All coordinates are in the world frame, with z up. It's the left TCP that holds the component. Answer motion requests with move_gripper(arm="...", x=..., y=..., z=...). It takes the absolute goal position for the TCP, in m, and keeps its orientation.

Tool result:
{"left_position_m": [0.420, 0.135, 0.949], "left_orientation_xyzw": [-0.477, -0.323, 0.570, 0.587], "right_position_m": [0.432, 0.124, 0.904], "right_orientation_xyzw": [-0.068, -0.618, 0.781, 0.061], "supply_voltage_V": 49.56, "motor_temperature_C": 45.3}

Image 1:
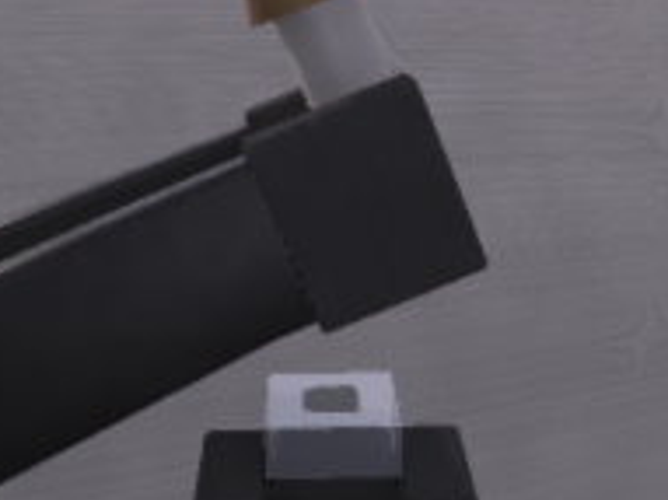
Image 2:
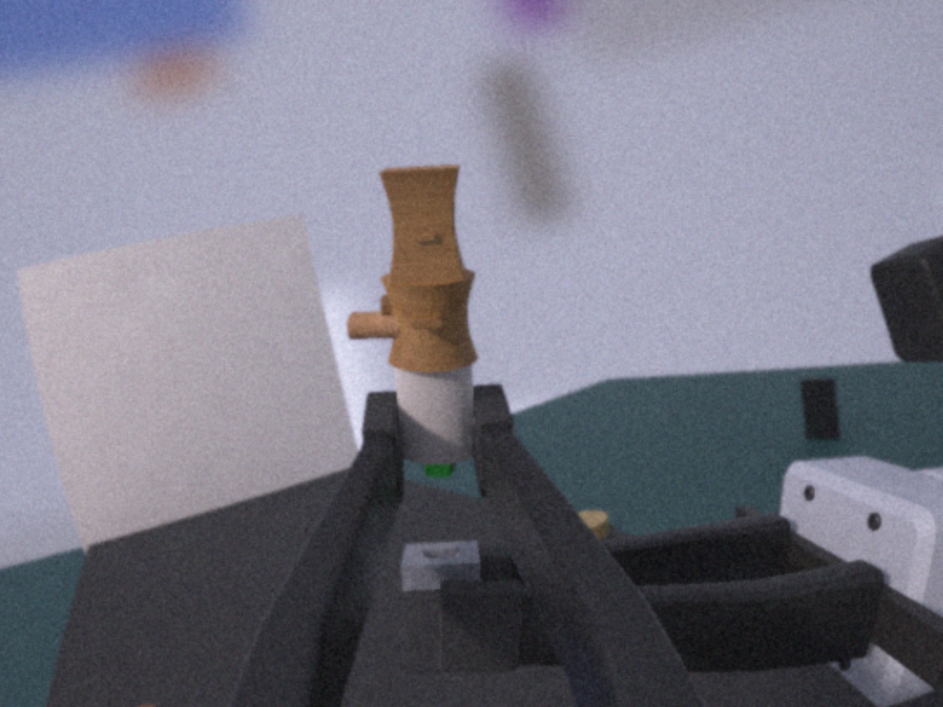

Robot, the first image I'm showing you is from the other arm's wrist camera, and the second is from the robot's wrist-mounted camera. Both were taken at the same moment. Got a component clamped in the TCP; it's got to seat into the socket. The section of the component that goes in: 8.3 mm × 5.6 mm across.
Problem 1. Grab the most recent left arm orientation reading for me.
[-0.477, -0.323, 0.570, 0.587]

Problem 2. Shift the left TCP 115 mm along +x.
move_gripper(arm="left", x=0.535, y=0.135, z=0.949)
